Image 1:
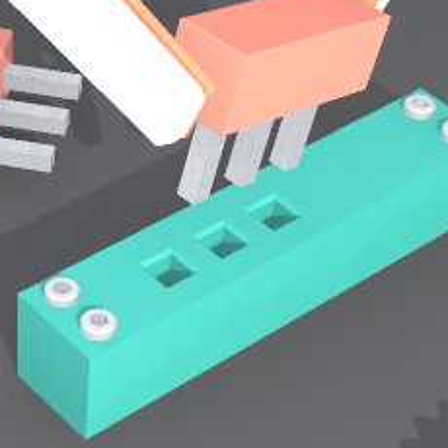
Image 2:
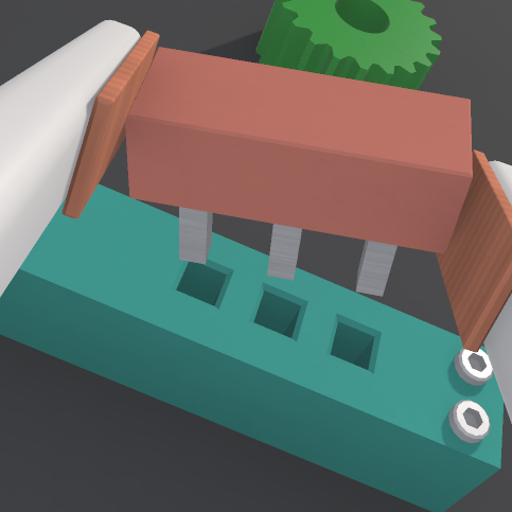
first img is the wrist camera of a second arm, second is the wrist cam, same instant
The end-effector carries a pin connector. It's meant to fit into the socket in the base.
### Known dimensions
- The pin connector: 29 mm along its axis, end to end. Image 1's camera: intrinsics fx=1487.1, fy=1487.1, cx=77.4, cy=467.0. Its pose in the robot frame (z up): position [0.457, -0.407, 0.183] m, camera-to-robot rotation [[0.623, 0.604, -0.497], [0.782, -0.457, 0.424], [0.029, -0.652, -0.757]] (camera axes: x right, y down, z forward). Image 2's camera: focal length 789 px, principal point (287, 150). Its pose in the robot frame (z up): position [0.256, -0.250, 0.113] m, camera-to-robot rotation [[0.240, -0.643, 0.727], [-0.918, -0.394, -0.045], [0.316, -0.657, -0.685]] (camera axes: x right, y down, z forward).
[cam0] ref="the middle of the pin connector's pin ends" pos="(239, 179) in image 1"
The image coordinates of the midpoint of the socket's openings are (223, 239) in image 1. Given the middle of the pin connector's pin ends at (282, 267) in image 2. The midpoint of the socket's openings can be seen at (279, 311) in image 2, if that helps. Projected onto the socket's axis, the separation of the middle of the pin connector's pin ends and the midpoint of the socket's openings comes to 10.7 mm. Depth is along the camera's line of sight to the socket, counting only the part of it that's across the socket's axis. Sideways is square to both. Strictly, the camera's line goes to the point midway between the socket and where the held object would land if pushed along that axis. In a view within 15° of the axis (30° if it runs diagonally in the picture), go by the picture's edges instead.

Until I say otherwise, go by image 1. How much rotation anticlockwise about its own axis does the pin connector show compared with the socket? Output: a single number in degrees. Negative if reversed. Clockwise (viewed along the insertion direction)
5
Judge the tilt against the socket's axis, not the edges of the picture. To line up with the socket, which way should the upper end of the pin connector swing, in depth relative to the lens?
Toward the lens
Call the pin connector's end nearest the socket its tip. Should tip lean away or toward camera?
away
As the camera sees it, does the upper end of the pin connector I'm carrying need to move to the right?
No
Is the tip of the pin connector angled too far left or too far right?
Too far left
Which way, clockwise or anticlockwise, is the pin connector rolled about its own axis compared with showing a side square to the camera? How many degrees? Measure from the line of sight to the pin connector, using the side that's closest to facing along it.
32° clockwise
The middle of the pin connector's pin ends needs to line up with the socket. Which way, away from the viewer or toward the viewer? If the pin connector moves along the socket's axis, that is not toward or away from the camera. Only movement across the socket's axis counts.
Toward
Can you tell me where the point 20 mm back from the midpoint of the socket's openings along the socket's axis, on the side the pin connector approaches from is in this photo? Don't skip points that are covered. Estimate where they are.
(236, 142)
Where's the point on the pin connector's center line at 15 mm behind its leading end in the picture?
(264, 97)
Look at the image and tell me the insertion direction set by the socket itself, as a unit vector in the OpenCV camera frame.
[-0.03, 0.65, 0.76]
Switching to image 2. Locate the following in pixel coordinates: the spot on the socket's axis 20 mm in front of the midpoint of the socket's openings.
(327, 230)
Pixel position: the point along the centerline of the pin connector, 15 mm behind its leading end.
(293, 191)
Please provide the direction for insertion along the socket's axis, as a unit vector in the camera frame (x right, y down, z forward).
[-0.32, 0.66, 0.68]
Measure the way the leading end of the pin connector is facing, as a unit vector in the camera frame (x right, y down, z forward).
[-0.09, 0.72, 0.68]
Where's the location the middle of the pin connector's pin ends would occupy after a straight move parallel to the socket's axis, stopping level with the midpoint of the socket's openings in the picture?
(259, 308)
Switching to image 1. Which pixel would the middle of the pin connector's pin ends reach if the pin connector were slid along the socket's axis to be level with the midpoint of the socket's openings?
(232, 229)
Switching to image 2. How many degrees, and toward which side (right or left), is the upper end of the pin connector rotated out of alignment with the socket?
13° to the left
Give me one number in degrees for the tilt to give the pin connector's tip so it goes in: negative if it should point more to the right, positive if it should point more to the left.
+13°
